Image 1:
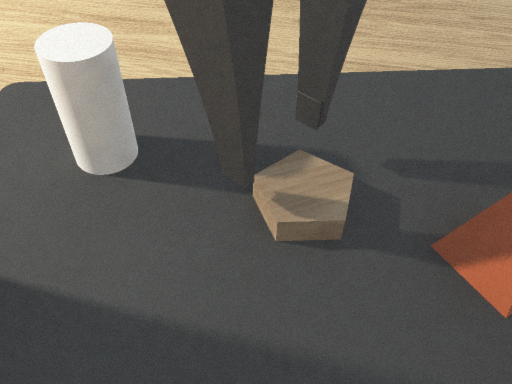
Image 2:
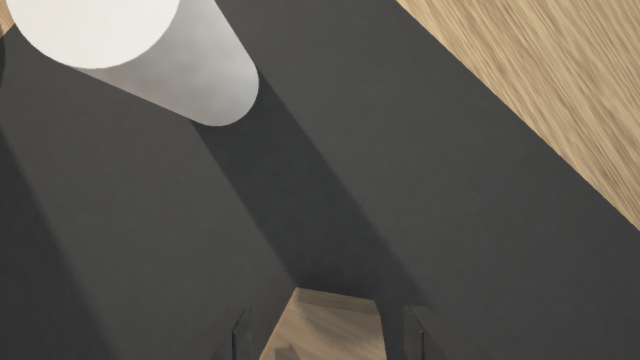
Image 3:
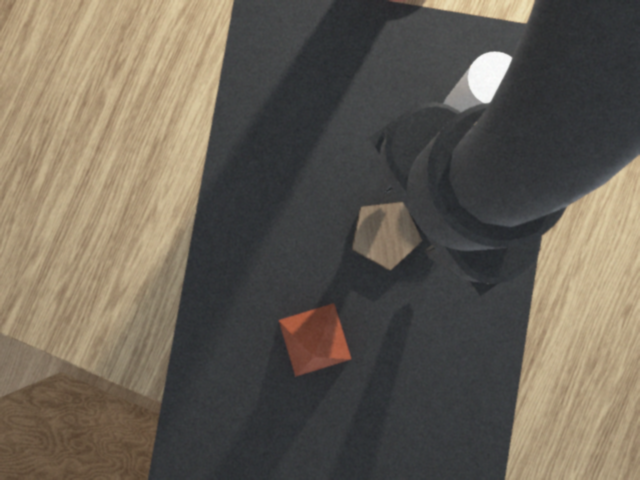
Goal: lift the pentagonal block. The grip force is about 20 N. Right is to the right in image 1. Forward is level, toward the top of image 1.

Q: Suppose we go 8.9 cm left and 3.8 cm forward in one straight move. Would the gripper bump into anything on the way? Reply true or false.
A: true
